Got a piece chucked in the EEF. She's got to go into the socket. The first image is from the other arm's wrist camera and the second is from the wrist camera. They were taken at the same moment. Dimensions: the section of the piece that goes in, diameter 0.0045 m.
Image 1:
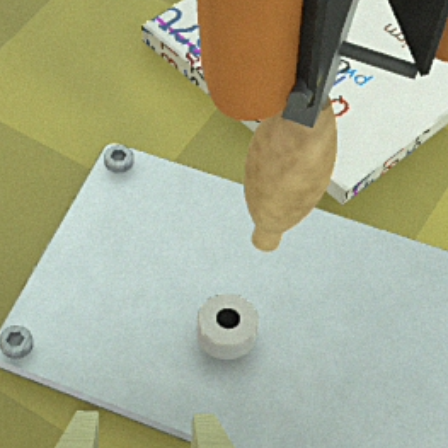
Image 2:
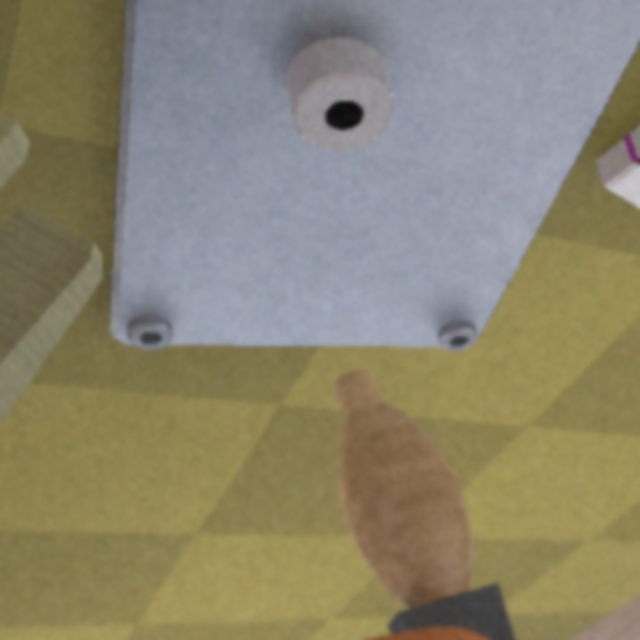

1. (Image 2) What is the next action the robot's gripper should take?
Swing the piece's tail end 10° left and 6° closer to the camera, pivoting on its tip. Move the piece 5.3 mm right and 3.1 mm closer to the camera. Then slide it straight in.
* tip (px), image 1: (264, 241)
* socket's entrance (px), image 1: (228, 318)
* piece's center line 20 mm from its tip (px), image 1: (296, 140)
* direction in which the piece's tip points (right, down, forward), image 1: [-0.10, 0.60, 0.79]
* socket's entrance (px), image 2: (344, 115)
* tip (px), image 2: (352, 379)
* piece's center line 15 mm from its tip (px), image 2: (401, 500)
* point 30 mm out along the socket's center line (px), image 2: (391, 328)
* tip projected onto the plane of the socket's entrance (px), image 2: (304, 141)
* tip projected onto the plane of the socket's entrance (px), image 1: (244, 342)

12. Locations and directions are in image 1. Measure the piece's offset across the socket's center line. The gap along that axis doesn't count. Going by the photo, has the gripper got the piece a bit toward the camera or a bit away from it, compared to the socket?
A bit toward the camera, 4.7 mm.
